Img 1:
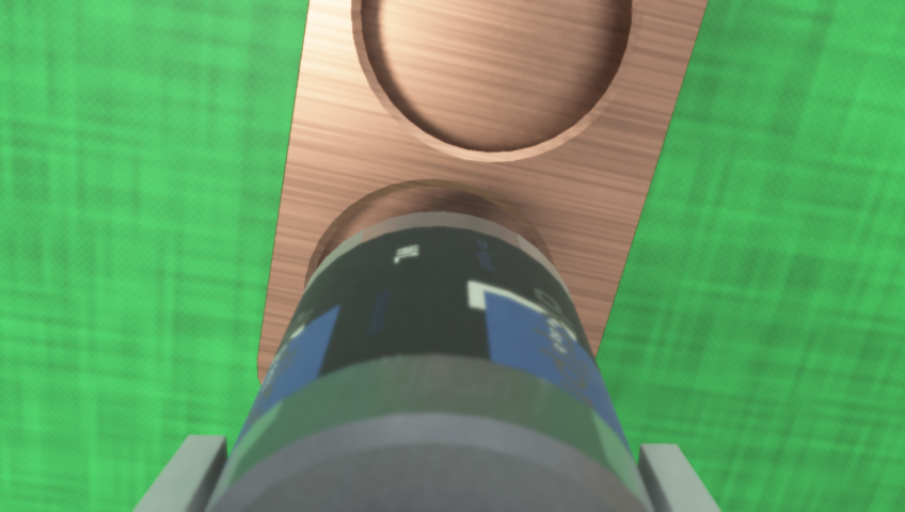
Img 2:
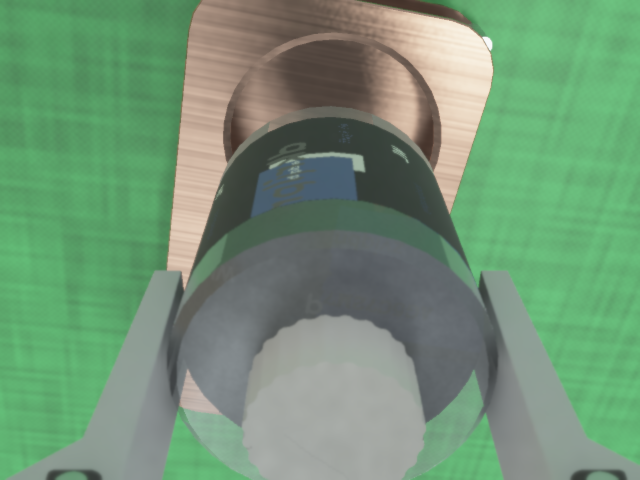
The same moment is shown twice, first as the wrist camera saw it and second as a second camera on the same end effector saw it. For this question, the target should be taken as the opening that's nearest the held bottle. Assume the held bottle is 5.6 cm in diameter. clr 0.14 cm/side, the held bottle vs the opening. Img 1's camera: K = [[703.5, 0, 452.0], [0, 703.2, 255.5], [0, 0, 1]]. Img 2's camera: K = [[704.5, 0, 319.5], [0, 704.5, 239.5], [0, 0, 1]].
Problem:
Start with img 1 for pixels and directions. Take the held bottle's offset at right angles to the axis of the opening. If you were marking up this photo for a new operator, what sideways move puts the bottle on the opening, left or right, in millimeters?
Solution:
Left, 1 mm
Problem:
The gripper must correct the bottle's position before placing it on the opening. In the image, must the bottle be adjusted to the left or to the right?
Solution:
To the left
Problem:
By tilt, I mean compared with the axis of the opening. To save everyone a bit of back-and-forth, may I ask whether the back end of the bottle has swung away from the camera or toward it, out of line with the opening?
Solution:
Away
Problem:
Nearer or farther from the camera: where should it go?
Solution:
farther
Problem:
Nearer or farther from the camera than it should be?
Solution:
nearer
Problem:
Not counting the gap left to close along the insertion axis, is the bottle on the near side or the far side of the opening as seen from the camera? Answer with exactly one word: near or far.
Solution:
near
